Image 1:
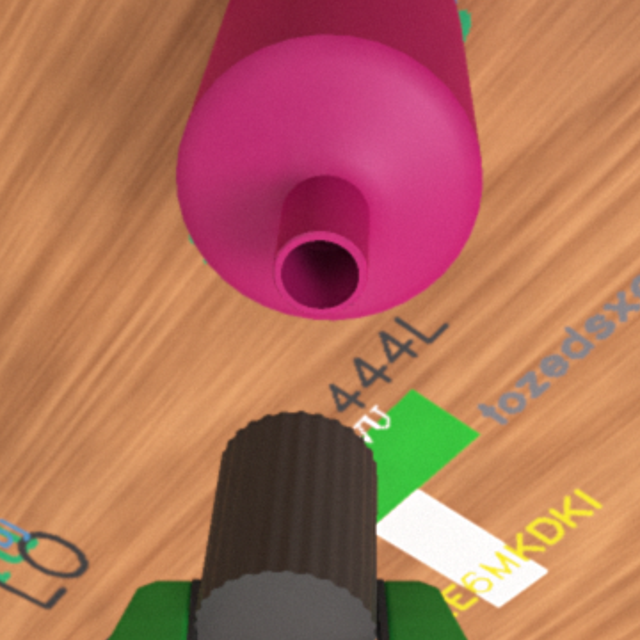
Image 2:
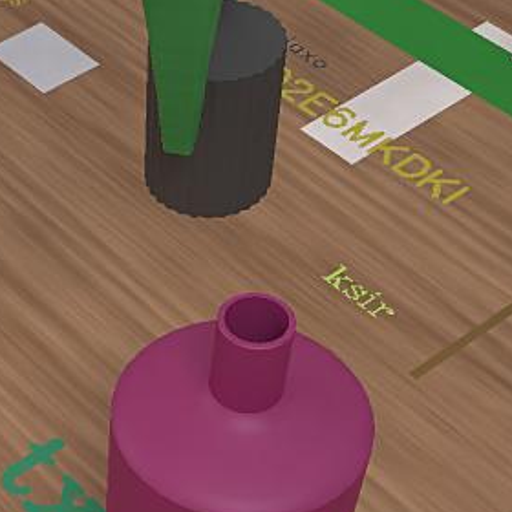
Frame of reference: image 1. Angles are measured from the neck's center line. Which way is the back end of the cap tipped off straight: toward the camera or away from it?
The back end is tipped away from the camera.
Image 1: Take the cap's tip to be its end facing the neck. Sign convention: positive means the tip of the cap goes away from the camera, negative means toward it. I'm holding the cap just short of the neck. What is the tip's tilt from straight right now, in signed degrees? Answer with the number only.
-2
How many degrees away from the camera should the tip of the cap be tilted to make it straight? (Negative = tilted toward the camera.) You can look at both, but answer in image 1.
2°
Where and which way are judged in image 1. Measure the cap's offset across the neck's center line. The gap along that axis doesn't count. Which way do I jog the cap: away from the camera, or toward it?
toward
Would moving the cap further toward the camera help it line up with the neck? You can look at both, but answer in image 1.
Yes
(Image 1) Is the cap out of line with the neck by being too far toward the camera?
No
